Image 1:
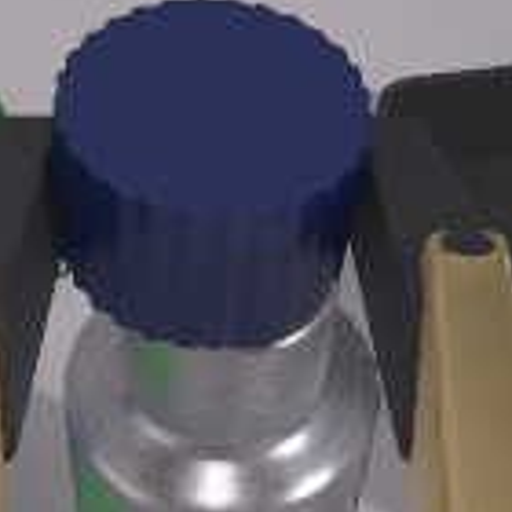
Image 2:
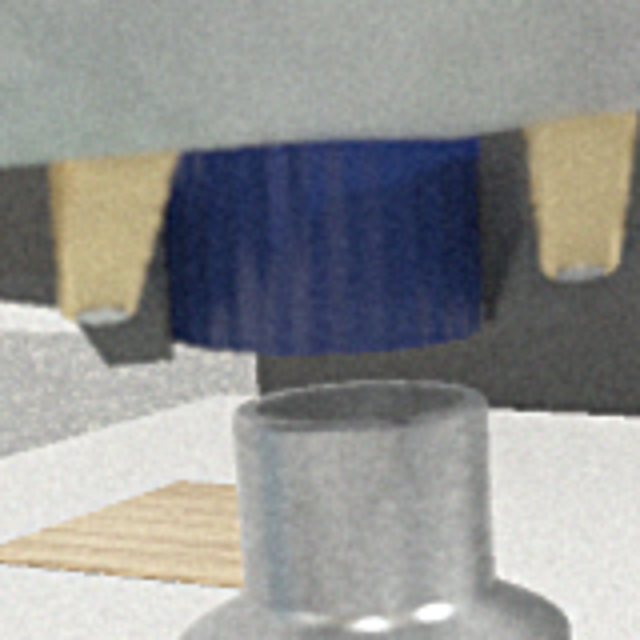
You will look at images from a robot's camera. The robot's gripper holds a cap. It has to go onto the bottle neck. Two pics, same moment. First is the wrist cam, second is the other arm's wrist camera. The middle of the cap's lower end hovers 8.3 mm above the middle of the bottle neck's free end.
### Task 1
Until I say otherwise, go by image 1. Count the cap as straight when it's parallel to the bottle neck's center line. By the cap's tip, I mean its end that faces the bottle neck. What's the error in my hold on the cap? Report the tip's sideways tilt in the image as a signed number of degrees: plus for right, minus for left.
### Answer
-2°
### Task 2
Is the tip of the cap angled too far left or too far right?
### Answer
Too far left
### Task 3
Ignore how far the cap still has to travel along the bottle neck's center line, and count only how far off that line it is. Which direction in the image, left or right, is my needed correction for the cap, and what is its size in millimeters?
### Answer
Right, 3.2 mm
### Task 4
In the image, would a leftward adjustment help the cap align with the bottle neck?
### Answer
No
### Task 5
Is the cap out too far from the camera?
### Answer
No
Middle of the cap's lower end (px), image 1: (203, 230)
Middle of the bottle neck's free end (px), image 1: (229, 260)
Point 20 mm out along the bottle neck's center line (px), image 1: (235, 145)
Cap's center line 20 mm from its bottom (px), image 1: (213, 105)
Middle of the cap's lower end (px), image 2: (324, 330)
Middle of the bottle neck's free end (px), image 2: (359, 402)
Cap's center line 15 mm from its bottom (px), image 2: (320, 187)
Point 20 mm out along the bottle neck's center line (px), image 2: (348, 215)
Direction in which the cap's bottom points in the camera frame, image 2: [0.03, 0.98, 0.19]
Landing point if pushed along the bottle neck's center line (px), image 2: (329, 408)
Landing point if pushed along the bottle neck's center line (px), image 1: (201, 275)
